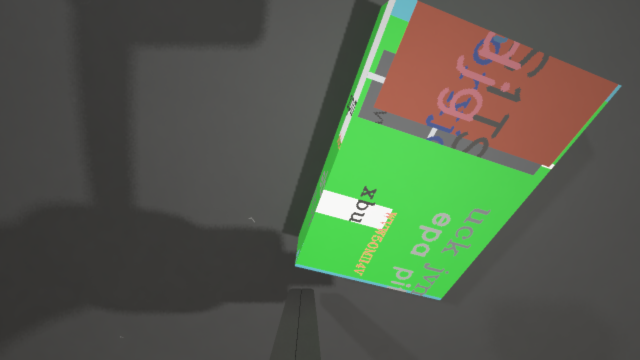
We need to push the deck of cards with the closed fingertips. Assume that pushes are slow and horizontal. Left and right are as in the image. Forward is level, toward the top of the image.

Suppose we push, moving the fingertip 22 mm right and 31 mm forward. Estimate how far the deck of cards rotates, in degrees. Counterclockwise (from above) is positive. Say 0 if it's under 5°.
0

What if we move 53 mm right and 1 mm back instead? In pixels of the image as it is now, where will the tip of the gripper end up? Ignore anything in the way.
(419, 295)

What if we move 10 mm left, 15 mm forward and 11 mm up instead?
(273, 291)

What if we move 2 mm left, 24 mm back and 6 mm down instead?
(300, 314)

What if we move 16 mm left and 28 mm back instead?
(272, 329)

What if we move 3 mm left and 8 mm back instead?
(295, 304)
